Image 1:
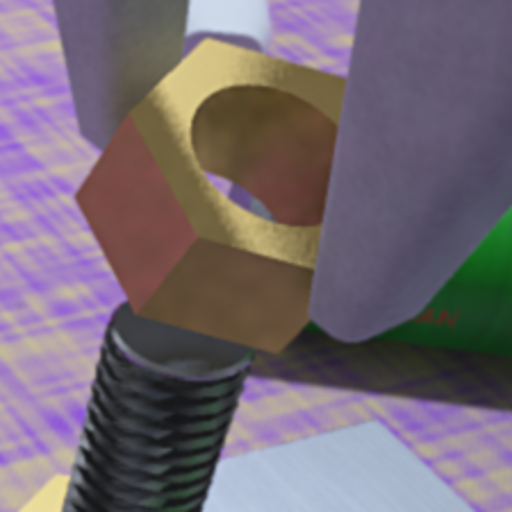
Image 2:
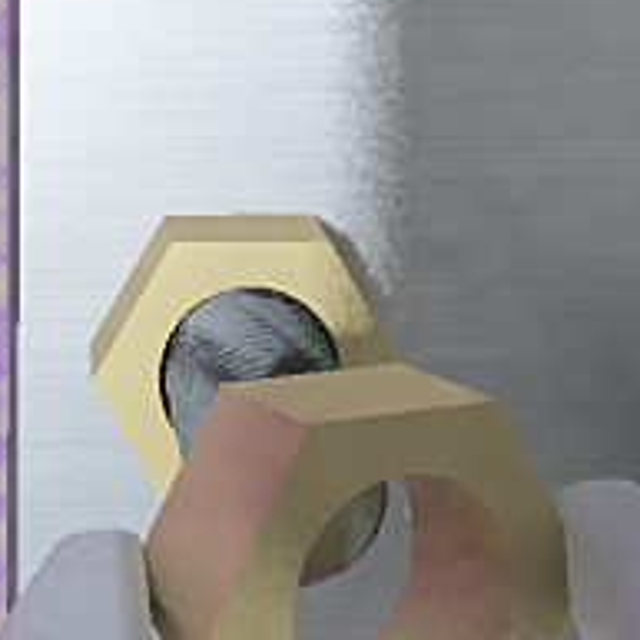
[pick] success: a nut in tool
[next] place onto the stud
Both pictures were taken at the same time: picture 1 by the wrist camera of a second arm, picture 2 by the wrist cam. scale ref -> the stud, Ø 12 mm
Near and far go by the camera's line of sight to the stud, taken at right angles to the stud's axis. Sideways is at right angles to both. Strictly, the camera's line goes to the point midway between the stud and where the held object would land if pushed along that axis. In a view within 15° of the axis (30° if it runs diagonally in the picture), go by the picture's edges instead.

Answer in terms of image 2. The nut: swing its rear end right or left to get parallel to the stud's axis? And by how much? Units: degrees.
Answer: Left, 21°

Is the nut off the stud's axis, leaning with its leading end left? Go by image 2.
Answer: Yes
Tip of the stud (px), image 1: (182,330)
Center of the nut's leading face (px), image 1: (208,237)
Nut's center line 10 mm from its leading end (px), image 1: (274,155)
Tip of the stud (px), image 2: (291,494)
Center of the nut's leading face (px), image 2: (310,549)
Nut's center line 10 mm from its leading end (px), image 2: (404,602)
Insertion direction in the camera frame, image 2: [-0.08, -0.02, 1.00]
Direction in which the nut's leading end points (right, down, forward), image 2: [-0.44, 0.02, 0.90]
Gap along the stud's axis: 9 mm
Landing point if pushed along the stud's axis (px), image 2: (291,495)
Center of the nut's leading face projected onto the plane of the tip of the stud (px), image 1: (181,330)

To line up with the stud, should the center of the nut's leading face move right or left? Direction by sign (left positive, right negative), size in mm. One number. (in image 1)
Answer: 0

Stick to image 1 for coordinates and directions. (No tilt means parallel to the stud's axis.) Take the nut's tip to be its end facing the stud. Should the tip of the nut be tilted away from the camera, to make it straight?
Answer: No
